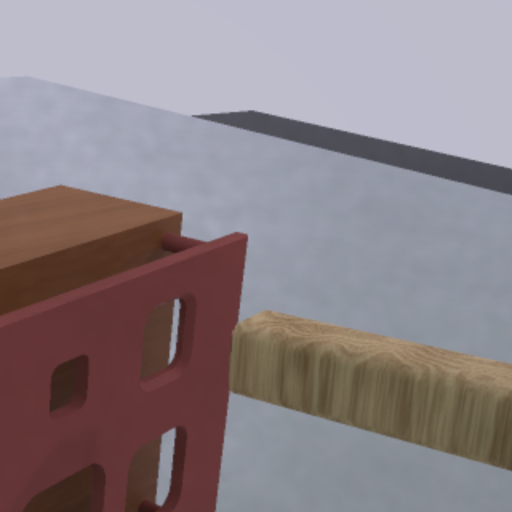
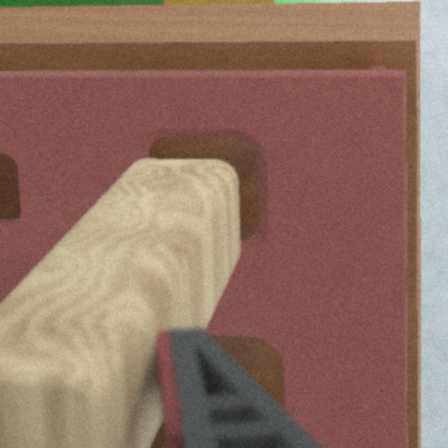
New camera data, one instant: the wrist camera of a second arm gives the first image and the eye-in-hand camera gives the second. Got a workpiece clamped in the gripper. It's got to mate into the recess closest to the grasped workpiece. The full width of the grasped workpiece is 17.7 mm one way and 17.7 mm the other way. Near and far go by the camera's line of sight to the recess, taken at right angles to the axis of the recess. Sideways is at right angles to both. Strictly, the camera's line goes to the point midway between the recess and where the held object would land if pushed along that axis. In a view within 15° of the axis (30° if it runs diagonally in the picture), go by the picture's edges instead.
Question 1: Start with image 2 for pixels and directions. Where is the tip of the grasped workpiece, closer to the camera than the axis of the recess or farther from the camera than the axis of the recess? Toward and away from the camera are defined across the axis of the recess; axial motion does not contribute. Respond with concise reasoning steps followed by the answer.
Image 2: tip at (184, 213), recess at (200, 193)
Image 1: tip at (247, 350), recess at (168, 342)
Let g be the gap along the axis, d the offset away from image 2's camera, and s the offset to the right in image 2
s ≈ -0.7 mm
In image 2 it looks 3.9 mm out along the axis: 0.35 g + 0.94 d = 3.9
In image 1 it looks 18.1 mm out along the axis: 0.87 g - 0.06 d + 0.49 s = 18.1
Solving: g = 20.9 mm, d = -3.7 mm
Final answer: closer
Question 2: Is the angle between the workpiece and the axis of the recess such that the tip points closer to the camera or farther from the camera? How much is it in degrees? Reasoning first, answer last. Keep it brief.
Tip at (184, 213)
50 mm back along its center line: (107, 325)
If it were straight, that would be at (106, 343)
The difference has a component of 16.3 px closer to the camera
At about 7.49 px/mm, that's 16.3 / 7.49 = 2.2 mm
Its rear end leans asin(2.2 / 50) = 3° that way, so its tip points farther from the camera
Final answer: 3 deg farther
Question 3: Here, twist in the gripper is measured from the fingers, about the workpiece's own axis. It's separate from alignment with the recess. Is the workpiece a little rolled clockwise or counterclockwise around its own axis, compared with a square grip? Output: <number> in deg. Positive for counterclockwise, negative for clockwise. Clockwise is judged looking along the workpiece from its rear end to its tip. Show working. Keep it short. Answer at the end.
Across its tip, its midline runs from (133, 212) to (235, 214)
Square in the fingers, that would run from (133, 212) to (235, 213)
So it's rolled about 1° clockwise
Final answer: -1
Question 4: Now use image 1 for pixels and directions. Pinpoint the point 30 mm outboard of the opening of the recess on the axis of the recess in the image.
(276, 376)
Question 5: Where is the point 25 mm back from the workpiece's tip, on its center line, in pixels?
(346, 375)
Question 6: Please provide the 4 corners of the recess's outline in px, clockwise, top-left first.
(149, 314), (193, 296), (186, 367), (143, 388)
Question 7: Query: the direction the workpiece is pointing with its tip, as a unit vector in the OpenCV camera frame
[-0.76, -0.24, 0.61]
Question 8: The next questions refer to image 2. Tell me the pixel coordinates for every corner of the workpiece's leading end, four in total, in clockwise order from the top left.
(131, 162), (233, 163), (236, 264), (135, 261)
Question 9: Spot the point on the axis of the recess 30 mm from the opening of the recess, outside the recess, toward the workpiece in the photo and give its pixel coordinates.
(166, 253)
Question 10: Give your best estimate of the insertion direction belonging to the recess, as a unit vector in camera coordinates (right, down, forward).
[0.23, -0.22, 0.95]
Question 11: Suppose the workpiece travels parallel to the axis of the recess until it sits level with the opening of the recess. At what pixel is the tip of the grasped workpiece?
(206, 174)
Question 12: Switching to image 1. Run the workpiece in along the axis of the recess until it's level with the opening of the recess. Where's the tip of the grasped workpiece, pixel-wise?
(172, 327)
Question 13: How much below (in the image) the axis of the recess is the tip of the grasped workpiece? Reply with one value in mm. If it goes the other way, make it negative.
-3.6
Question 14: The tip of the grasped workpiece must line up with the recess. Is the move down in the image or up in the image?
down
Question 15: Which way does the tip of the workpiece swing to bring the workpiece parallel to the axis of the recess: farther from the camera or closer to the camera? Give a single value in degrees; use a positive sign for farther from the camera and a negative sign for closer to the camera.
-1
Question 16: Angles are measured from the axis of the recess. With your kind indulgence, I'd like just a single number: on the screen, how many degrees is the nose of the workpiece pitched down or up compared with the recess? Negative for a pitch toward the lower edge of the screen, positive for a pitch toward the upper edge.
-3°
